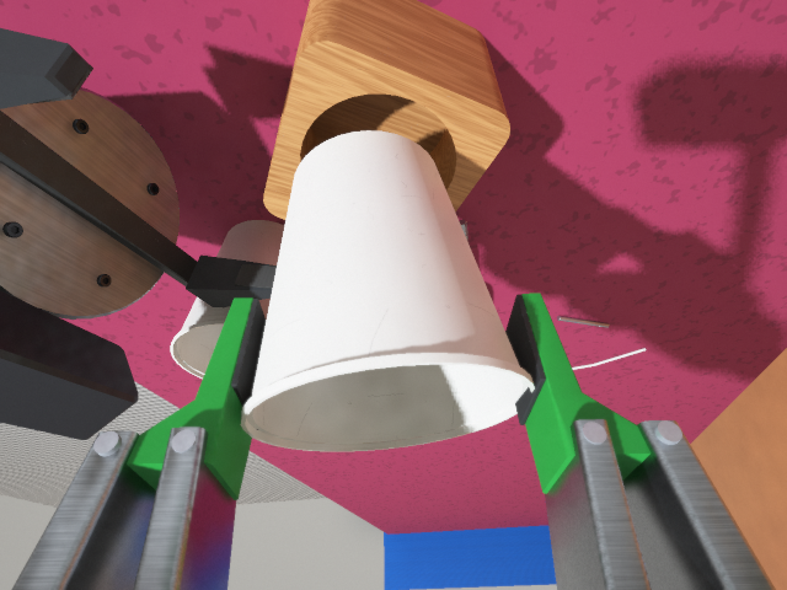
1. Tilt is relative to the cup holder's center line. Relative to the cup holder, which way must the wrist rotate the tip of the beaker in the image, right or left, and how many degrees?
Right, 5.3 degrees
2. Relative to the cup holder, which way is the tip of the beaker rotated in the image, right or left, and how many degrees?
Left, 5.3 degrees
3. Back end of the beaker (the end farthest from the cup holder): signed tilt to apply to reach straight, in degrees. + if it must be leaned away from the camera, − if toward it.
-5.0°
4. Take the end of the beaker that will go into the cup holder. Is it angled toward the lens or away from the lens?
Toward the lens
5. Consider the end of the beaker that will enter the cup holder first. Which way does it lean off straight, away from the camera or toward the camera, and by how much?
Toward the camera, 5.0°
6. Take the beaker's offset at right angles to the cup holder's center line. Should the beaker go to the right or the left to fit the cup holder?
It should go to the right.
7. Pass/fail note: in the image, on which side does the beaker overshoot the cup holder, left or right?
Left
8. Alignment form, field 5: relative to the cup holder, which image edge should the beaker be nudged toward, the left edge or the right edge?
Right edge
